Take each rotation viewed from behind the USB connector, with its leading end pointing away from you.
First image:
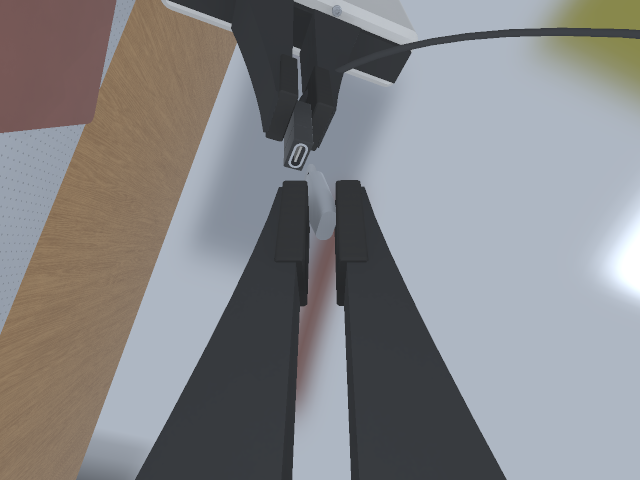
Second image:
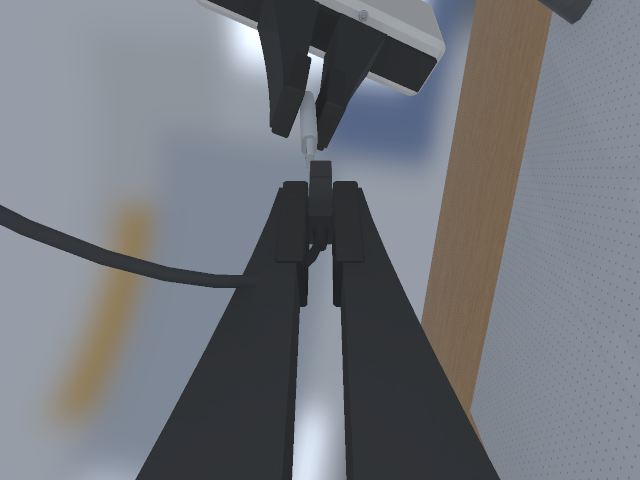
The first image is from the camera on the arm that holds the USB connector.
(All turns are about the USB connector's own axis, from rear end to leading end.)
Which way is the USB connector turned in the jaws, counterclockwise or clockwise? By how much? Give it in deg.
Clockwise, 16°
